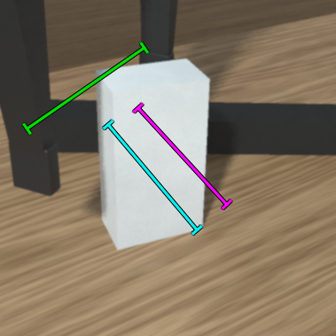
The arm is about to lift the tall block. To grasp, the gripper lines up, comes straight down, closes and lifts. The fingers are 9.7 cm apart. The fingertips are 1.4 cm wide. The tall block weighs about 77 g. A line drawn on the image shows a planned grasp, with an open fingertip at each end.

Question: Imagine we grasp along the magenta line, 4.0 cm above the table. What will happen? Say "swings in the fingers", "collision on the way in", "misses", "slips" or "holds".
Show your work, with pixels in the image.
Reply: Open fingertips: [138, 108] and [226, 204]
Way in: clear.
The fingers overlap it by 4.0 cm from their tips.
Width at the pads: 2.5 cm
Once gripped, the pads press on it head-on.
Weight: about 77 g
Center of mass: [152, 154], 1.2 cm horizontally from the middle of where it's gripped
The pads can hold that.
Answer: holds
